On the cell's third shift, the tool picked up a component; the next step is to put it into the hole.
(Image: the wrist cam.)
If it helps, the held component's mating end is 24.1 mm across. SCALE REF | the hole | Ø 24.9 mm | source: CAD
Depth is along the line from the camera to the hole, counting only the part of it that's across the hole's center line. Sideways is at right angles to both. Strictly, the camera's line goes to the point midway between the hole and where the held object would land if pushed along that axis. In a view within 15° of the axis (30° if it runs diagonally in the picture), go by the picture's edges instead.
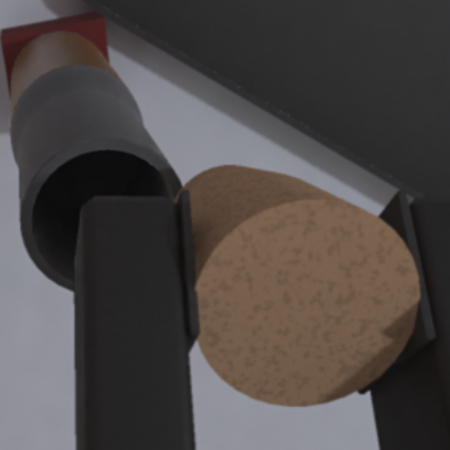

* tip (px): (225, 221)
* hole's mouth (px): (103, 220)
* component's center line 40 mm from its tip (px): (291, 293)
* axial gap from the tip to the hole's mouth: 3 mm
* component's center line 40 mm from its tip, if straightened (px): (301, 322)
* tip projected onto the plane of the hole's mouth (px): (221, 215)
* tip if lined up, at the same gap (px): (105, 226)
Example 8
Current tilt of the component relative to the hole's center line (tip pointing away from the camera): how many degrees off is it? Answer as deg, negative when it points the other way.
6
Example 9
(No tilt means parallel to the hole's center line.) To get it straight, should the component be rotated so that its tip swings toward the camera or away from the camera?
Toward the camera
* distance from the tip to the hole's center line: 20 mm
